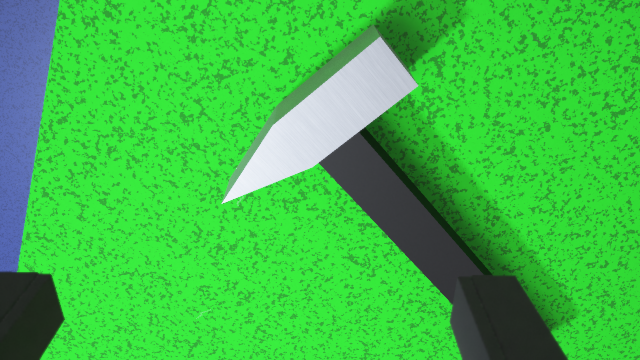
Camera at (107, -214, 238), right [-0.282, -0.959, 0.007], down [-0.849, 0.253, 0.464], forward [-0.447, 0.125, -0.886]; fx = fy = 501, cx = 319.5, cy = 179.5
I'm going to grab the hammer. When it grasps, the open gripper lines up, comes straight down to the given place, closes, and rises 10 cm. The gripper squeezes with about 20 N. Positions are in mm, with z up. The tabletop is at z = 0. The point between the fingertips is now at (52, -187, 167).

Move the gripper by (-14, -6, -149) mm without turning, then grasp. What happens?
A finger hits the hammer on the way in.

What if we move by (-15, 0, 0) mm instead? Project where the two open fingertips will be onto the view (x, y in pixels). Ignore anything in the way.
(101, 352) and (467, 354)

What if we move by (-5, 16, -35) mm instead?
(76, 233) and (360, 235)
